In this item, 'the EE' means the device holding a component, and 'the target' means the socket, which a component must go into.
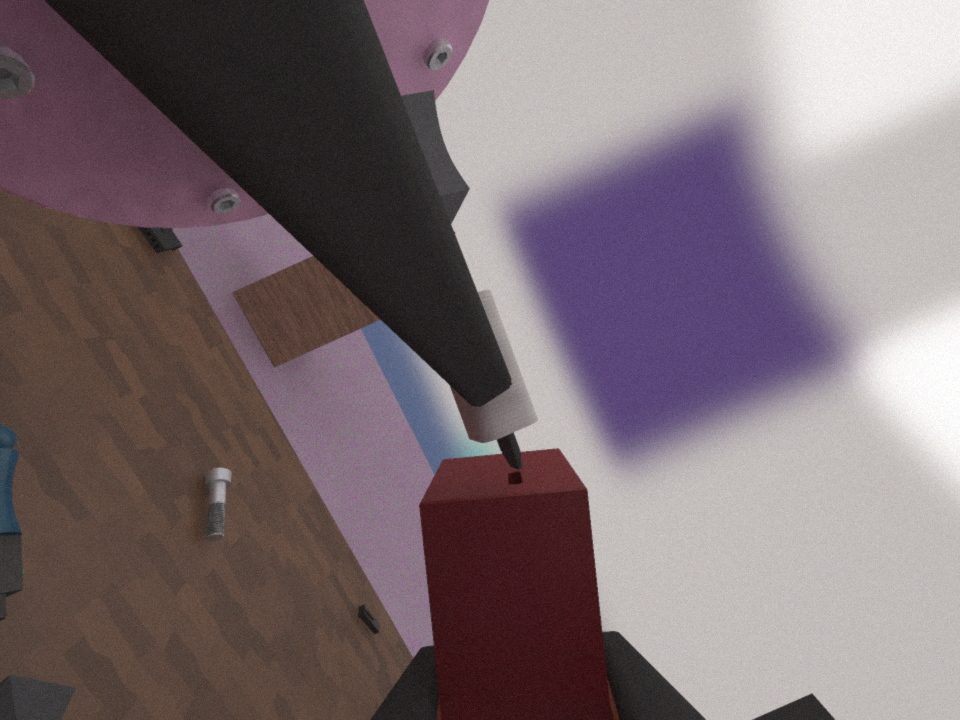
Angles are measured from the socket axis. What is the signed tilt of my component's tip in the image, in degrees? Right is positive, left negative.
14.3°
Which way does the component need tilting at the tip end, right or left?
Left
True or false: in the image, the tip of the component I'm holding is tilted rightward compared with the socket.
True
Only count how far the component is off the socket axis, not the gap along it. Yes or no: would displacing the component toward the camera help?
No
